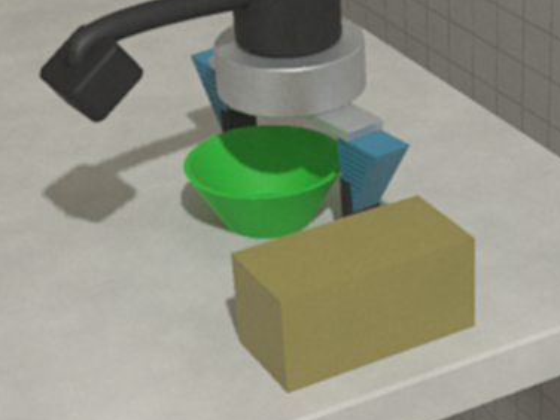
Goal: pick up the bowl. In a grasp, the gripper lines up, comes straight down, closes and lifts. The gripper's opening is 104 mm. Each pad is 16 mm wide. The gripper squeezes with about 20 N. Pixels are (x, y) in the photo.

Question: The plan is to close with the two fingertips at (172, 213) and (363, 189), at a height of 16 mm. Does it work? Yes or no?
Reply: Yes
